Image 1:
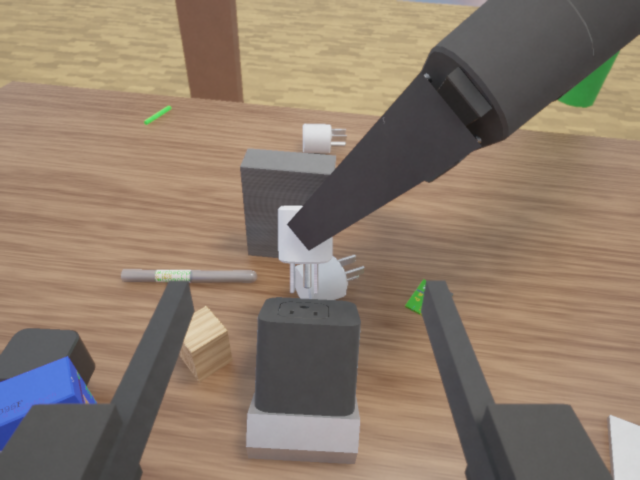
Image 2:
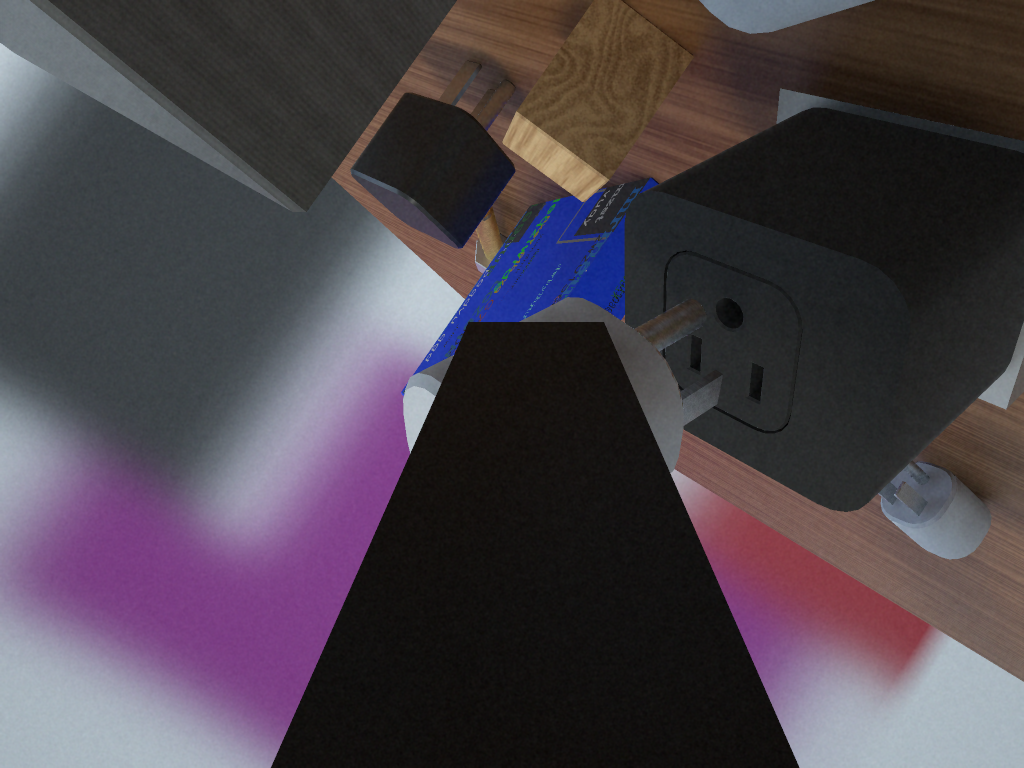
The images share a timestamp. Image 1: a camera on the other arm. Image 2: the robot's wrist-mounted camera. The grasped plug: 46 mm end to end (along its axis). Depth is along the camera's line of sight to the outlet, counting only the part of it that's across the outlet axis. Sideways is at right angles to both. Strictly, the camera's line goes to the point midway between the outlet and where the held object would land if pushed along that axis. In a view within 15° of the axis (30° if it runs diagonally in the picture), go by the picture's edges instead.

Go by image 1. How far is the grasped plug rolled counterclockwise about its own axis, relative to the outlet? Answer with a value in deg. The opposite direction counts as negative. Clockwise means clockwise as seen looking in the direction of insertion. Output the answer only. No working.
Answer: -6
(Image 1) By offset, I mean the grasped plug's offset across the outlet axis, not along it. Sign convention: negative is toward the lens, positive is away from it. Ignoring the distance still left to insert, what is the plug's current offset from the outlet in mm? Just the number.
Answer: 6
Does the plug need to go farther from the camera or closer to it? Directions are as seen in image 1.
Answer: Closer to the camera, by 6 mm.
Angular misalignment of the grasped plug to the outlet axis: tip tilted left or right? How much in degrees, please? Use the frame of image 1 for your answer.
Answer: right, 3 deg
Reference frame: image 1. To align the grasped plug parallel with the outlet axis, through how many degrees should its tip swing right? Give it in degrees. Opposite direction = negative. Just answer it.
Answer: -3
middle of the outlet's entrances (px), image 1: (303, 309)
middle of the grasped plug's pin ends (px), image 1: (305, 290)
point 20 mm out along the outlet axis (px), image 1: (305, 273)
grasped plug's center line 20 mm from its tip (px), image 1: (305, 254)
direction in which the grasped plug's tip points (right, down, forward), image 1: [0.00, 0.99, 0.11]
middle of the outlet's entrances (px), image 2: (725, 343)
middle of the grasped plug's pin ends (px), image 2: (692, 341)
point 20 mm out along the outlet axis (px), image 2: (646, 398)
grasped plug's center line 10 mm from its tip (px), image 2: (647, 367)
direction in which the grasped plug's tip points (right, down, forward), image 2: [0.78, -0.43, 0.46]
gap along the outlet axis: 10 mm
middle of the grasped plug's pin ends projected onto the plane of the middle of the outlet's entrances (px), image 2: (729, 316)
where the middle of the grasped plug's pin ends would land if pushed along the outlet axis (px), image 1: (304, 306)
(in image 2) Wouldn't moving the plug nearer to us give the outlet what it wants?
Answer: No
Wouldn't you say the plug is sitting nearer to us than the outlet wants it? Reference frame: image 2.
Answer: Yes
